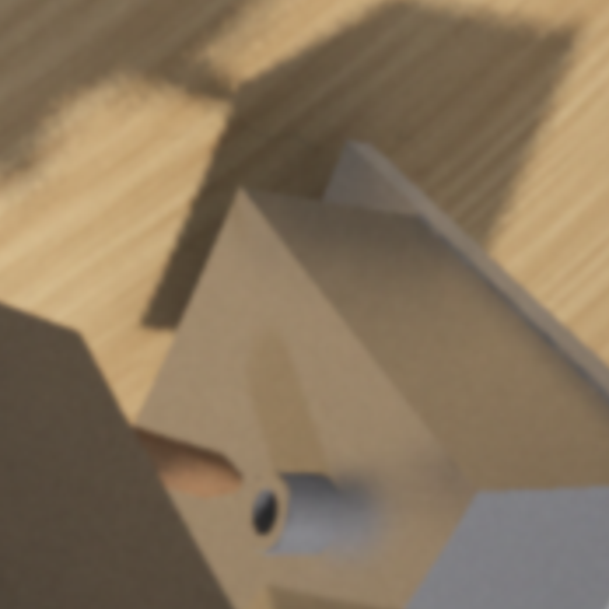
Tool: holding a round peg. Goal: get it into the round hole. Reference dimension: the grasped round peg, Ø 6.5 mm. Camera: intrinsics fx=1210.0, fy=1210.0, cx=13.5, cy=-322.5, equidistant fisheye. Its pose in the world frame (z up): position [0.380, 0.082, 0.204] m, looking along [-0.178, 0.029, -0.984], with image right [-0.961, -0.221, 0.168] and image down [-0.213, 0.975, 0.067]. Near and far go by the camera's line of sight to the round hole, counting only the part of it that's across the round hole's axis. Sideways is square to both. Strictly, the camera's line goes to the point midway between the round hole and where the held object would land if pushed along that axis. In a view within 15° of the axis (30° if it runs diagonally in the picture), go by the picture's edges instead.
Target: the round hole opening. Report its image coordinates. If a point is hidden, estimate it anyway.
(264, 512)
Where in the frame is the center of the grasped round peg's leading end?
(238, 482)
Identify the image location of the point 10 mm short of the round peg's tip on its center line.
(172, 463)
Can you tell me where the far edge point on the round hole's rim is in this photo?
(251, 511)
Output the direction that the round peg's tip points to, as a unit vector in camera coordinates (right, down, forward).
[0.88, 0.47, 0.08]
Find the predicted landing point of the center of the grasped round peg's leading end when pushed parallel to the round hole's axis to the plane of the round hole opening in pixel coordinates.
(280, 485)
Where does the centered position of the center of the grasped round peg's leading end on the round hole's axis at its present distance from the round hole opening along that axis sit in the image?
(222, 510)
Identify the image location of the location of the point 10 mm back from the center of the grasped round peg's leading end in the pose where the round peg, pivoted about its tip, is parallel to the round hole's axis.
(168, 477)
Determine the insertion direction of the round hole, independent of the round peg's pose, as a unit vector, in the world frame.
[-0.99, 0.10, 0.00]
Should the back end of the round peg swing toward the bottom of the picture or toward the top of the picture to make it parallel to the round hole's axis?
Down
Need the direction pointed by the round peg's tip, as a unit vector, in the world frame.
[-0.96, 0.27, 0.10]
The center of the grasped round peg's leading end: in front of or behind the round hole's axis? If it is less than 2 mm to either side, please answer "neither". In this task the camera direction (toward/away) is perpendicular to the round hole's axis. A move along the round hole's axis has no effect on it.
In front
